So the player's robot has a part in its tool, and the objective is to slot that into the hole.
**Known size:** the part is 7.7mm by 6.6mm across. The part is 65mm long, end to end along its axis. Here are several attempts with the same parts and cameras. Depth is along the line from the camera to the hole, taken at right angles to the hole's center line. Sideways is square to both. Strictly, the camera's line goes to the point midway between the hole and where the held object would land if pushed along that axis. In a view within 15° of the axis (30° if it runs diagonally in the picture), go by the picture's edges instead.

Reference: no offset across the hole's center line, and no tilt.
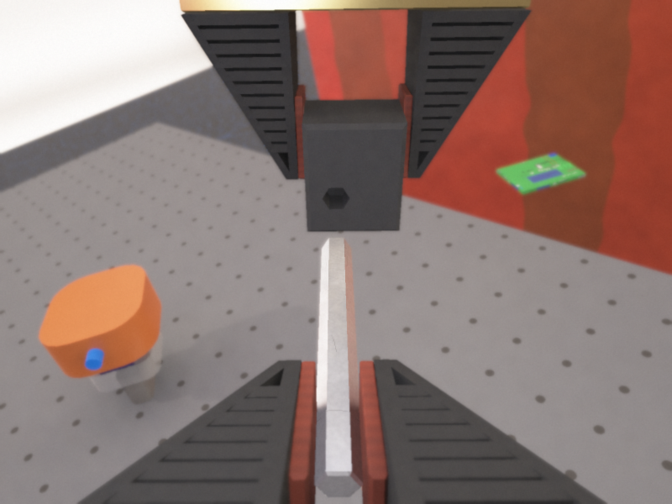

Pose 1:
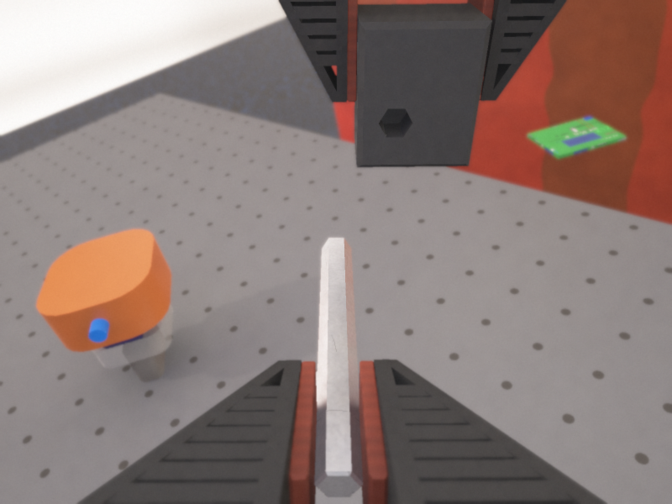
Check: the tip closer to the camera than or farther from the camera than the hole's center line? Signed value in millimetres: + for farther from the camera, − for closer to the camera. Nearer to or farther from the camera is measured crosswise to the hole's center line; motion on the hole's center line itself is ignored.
26.4

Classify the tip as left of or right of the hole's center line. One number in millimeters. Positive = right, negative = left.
-18.2

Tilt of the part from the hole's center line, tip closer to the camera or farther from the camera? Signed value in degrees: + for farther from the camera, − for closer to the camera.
2

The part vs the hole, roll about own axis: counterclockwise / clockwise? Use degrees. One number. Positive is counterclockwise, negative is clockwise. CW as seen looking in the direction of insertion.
0
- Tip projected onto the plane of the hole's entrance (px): (336, 221)
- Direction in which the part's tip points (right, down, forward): [0.00, -0.56, 0.83]

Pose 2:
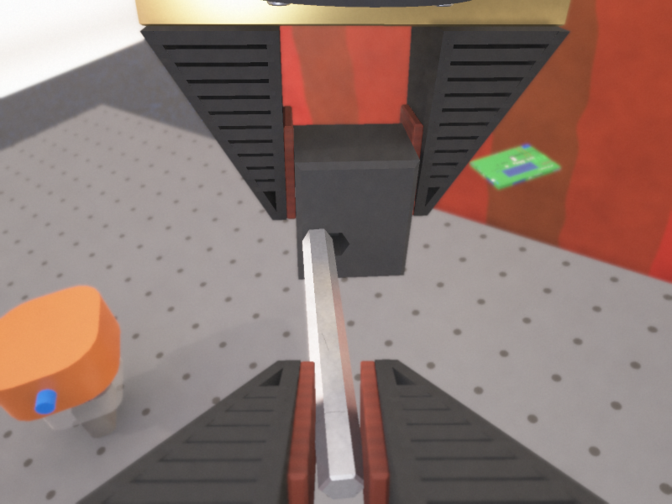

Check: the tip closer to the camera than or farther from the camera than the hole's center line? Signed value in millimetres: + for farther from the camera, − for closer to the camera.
-2.6

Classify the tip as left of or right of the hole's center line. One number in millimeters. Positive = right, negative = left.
-4.0

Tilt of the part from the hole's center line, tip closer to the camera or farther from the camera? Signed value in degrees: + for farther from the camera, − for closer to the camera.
0

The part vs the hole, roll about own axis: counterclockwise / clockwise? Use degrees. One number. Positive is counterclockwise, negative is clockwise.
3
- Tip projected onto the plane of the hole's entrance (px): (317, 238)
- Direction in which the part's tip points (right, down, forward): [-0.09, -0.60, 0.80]

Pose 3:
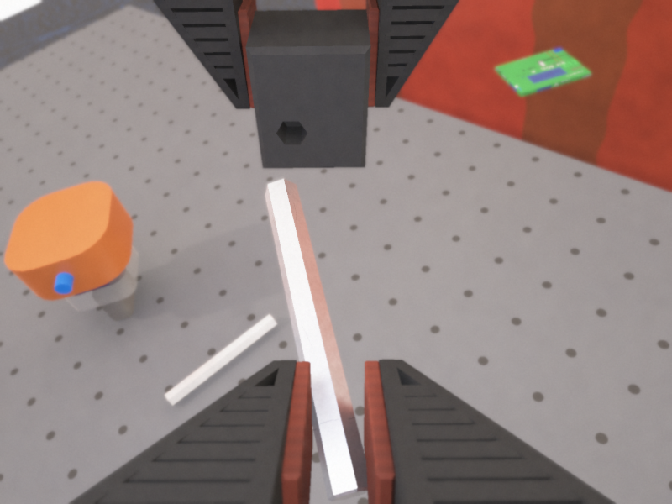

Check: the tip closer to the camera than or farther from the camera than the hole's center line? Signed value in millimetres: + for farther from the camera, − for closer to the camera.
-2.0

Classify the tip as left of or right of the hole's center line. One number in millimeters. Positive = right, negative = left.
-1.5

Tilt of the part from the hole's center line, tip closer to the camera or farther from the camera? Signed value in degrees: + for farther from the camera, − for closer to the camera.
-9

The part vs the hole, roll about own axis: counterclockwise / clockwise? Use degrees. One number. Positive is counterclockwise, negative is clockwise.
15
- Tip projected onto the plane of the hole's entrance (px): (287, 126)
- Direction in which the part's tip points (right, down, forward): [-0.23, -0.82, 0.53]

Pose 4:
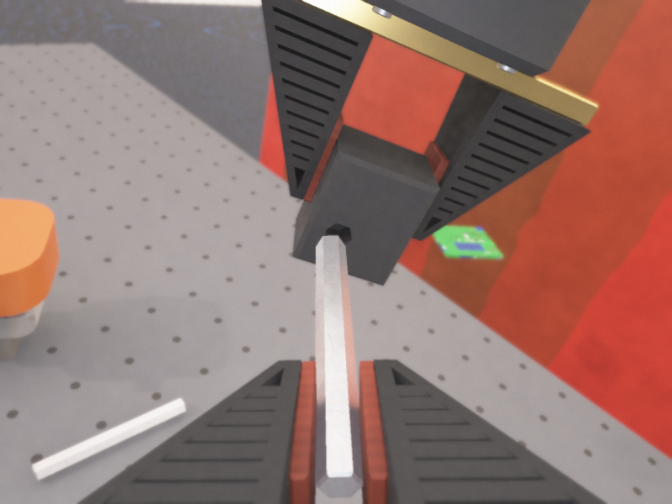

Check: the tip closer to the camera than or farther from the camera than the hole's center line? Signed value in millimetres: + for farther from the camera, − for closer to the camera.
-4.1

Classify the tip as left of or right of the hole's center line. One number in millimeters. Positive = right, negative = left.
-2.1

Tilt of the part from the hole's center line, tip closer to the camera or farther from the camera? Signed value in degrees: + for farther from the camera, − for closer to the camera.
0

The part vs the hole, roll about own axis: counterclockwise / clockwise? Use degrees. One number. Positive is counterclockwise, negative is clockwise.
23
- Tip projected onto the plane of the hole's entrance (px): (330, 223)
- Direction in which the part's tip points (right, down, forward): [-0.03, -0.57, 0.82]

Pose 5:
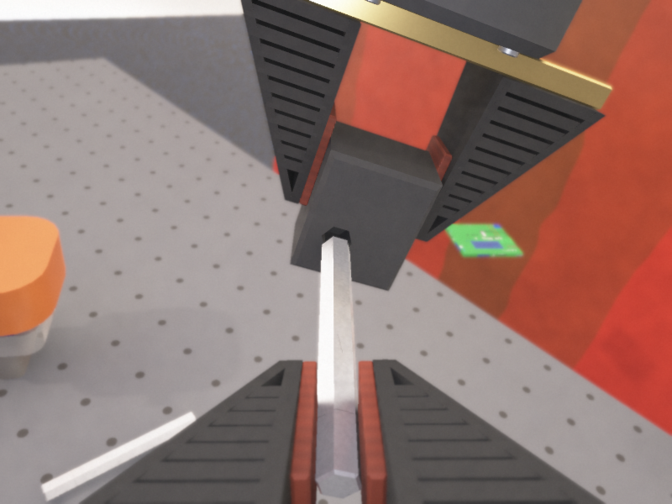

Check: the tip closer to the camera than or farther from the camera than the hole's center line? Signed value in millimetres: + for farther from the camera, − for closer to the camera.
0.1

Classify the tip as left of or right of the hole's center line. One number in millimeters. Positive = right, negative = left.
-0.2

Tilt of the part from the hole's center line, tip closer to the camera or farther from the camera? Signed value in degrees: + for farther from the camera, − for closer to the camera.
0

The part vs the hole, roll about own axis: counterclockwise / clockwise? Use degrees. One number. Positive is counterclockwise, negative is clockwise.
0
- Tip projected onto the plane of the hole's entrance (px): (335, 240)
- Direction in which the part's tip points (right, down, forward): [0.00, -0.55, 0.83]

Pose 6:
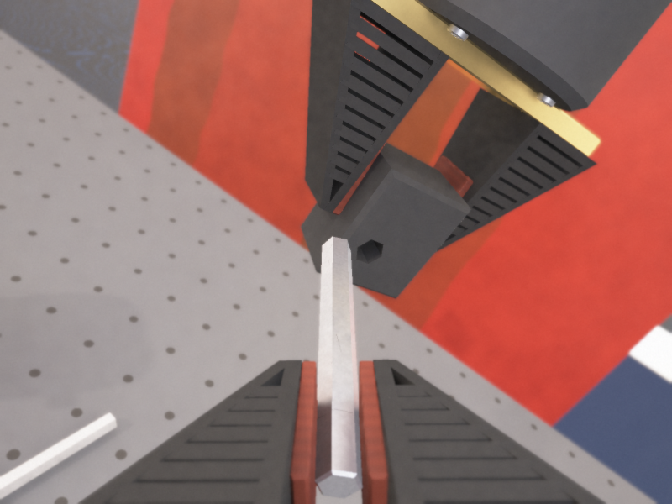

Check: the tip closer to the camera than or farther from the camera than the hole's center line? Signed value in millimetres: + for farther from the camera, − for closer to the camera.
-8.3

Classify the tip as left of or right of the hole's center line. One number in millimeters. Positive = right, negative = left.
-7.5

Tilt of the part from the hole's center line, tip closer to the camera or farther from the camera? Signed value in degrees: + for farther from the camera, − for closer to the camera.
10

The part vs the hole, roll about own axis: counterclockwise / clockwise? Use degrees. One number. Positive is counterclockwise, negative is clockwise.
19
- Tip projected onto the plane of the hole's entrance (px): (334, 242)
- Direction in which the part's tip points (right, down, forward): [0.00, -0.56, 0.83]

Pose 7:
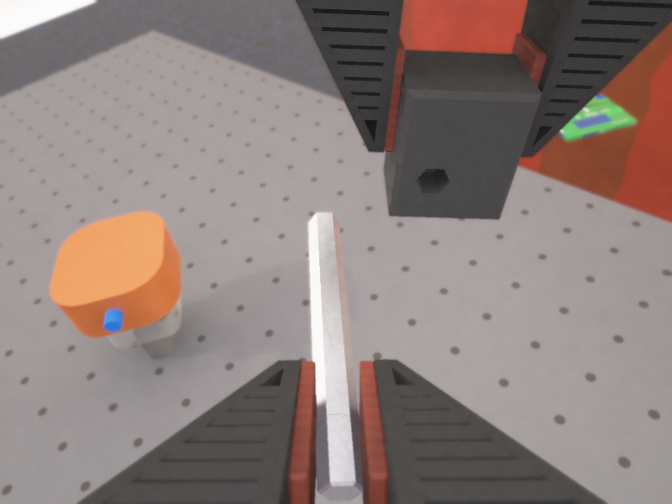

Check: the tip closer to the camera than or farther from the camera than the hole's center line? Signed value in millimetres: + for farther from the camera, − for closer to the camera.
4.4

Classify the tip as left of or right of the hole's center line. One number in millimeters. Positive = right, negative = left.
-27.7

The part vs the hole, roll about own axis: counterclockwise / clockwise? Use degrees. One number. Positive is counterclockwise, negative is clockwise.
-1
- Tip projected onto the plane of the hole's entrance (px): (324, 207)
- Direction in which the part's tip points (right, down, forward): [-0.06, -0.68, 0.73]
